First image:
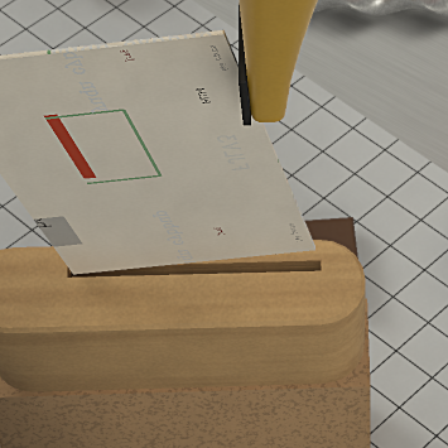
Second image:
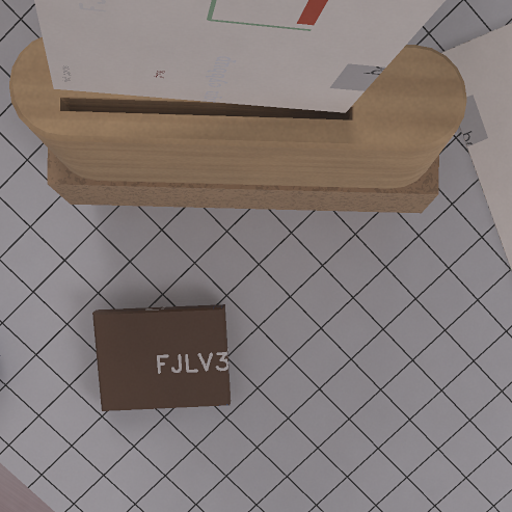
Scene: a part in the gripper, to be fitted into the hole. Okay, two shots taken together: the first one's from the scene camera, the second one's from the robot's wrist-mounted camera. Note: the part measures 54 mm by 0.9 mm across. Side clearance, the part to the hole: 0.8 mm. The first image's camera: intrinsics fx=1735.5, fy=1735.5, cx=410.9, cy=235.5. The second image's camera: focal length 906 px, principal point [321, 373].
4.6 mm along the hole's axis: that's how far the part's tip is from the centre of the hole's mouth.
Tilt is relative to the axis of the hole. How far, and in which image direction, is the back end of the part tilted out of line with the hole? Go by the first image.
9° to the left
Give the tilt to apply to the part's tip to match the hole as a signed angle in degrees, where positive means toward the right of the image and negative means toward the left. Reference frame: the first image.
-9°
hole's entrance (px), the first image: [194, 268]
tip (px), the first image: [193, 260]
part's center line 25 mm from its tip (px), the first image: [163, 208]
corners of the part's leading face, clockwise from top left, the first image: [80, 270], [309, 247], [309, 251], [79, 274]
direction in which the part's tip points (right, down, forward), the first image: [0.14, 0.44, 0.89]
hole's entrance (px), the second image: [207, 108]
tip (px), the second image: [204, 99]
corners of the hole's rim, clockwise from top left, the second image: [60, 97], [352, 106], [352, 119], [59, 110]
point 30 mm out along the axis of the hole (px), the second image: [194, 52]
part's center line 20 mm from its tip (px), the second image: [216, 63]
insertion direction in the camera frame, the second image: [-0.06, 0.01, 1.00]
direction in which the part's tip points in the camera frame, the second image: [-0.22, 0.00, 0.98]
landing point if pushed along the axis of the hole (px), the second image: [206, 106]
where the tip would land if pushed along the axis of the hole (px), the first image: [195, 270]
